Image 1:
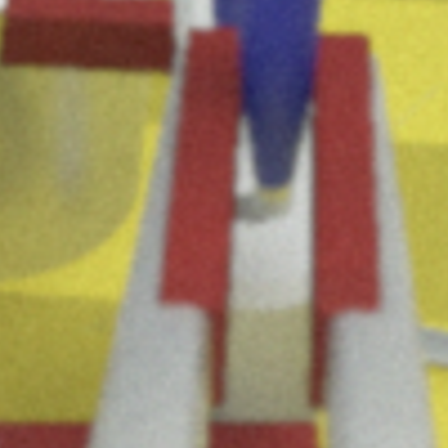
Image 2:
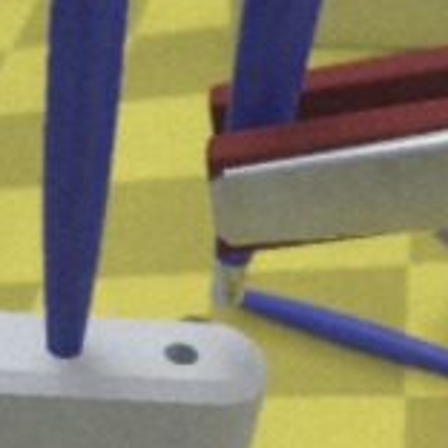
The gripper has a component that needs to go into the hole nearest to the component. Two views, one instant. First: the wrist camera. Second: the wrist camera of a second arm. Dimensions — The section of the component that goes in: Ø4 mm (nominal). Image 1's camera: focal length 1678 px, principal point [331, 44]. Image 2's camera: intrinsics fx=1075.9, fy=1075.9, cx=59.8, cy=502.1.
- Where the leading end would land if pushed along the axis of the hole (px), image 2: [215, 346]
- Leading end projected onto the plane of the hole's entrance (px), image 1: [272, 242]
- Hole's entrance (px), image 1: [251, 208]
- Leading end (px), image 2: [225, 297]
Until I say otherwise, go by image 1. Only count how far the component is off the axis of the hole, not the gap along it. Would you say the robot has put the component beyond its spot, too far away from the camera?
No
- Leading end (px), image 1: [273, 204]
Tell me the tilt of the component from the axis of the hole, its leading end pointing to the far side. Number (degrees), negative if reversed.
0
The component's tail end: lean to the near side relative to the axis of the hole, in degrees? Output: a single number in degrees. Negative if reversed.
0
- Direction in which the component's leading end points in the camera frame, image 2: [-0.05, 0.70, 0.72]
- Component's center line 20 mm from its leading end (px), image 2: [255, 138]
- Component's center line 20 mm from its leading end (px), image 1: [277, 82]
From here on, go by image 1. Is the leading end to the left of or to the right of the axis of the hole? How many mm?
2.2 mm right
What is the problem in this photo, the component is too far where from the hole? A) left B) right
B
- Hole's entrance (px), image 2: [181, 354]
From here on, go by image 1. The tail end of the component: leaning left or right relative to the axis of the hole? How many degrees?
0°
